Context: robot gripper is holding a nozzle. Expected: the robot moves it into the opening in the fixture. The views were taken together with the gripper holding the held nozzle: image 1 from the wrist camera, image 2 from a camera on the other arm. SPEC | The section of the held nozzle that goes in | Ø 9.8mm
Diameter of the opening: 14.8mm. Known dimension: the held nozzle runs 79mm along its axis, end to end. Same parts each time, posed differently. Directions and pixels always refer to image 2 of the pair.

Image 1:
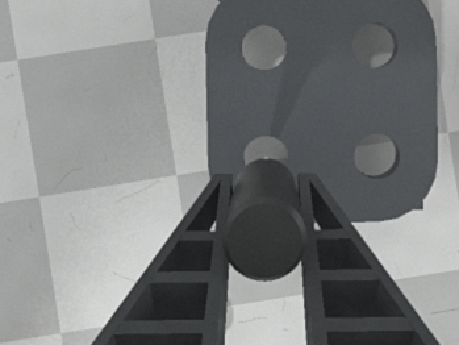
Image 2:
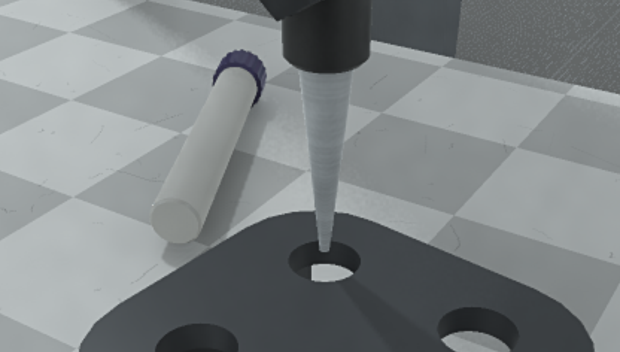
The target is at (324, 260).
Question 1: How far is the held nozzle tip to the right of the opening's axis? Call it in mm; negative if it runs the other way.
0.0
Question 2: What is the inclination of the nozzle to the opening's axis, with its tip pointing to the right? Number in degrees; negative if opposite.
0
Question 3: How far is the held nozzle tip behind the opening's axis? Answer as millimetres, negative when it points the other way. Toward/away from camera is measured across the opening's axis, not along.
0.0
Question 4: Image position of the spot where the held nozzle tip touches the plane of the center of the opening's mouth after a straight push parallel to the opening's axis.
(324, 260)

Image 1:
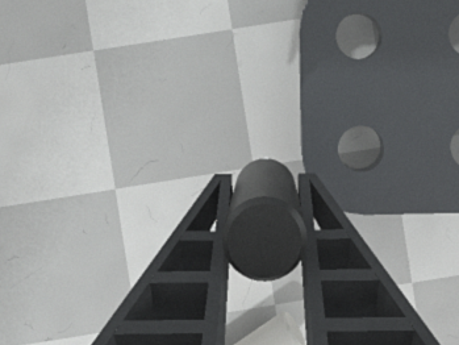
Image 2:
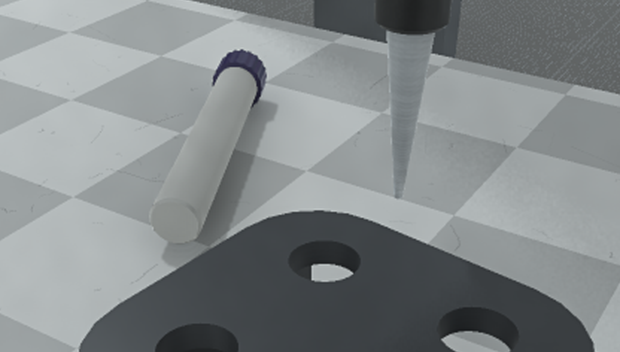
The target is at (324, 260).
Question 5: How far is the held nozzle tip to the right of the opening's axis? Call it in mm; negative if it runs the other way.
15.2
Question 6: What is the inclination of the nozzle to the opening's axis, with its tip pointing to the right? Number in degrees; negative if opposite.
0
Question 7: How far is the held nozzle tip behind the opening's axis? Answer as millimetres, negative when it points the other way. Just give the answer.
26.5
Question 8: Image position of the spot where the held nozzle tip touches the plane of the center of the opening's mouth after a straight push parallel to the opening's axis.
(398, 197)

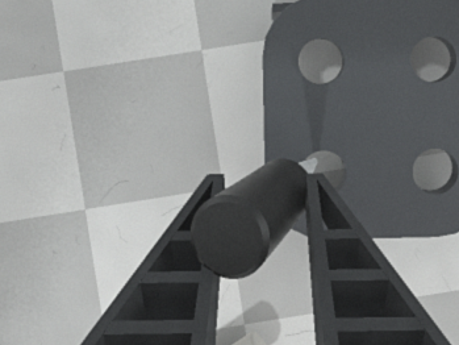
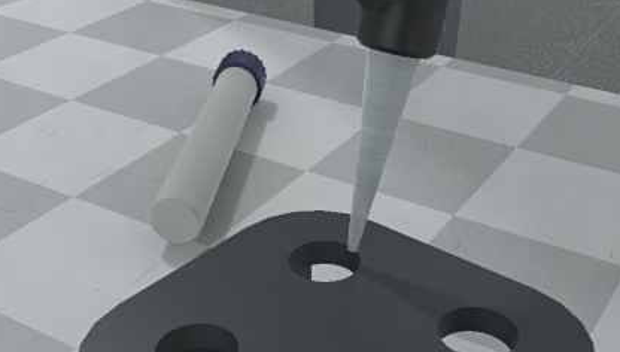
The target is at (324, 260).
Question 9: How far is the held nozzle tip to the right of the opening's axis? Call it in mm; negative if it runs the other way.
5.5
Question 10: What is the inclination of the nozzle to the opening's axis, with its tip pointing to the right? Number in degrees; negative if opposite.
-10
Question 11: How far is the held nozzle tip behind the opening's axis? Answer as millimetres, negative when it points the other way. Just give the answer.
-0.3
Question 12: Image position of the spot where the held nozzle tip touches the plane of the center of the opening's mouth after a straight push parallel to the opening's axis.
(351, 261)

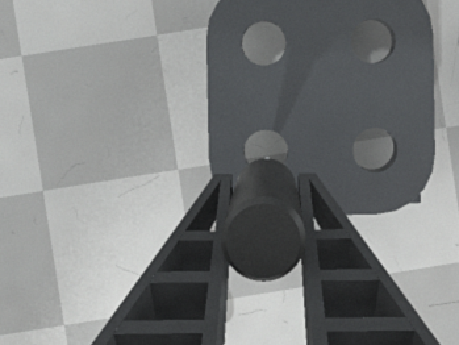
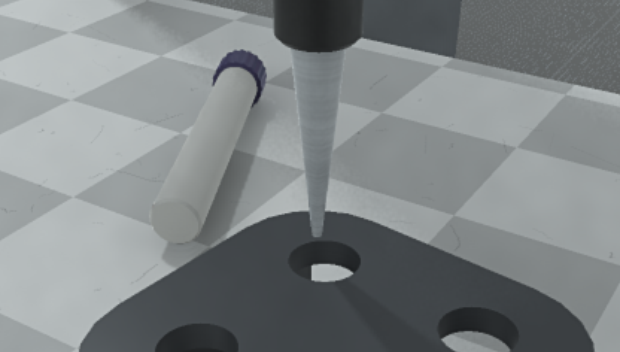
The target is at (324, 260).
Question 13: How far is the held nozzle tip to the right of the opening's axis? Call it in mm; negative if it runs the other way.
-1.5
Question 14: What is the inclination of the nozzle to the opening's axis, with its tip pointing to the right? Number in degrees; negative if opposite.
0
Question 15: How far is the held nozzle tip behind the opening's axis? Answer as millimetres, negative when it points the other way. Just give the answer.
0.6
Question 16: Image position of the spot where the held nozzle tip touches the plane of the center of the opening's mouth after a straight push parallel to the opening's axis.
(316, 258)

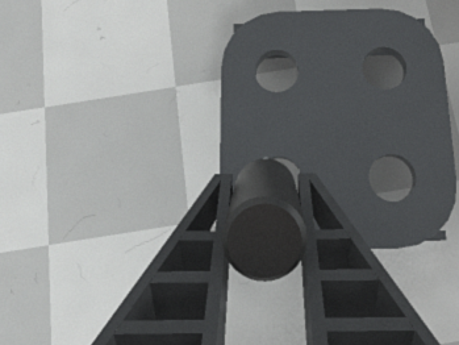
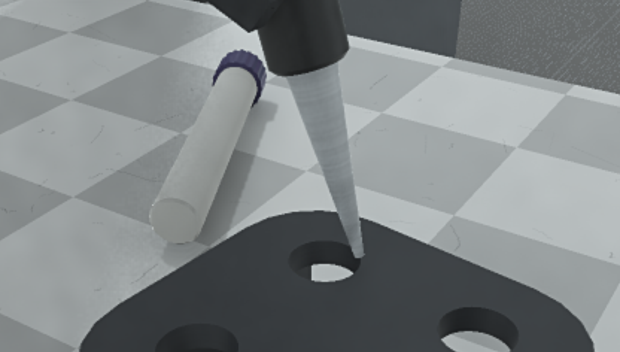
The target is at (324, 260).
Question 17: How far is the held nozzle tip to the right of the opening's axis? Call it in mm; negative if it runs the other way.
7.0
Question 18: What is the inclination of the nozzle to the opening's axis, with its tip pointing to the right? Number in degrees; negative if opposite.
15
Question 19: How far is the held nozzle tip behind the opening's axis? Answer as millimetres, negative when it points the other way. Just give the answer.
-0.5
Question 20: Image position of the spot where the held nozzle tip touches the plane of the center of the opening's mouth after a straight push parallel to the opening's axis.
(359, 262)

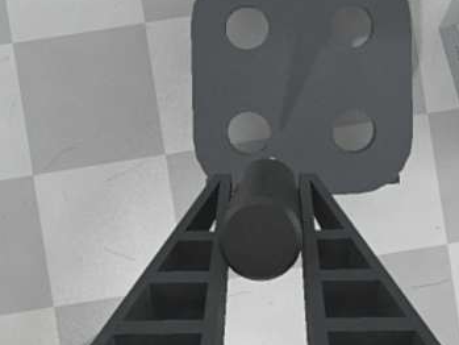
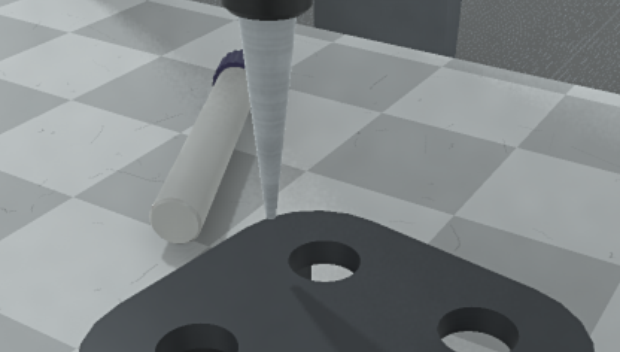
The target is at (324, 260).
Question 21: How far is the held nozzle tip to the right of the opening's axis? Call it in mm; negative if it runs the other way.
-10.5
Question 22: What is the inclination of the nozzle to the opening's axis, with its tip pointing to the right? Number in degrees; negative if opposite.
-1
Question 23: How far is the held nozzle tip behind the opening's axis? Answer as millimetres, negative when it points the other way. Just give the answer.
-1.0
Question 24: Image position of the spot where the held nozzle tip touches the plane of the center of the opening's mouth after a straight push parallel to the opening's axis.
(272, 263)
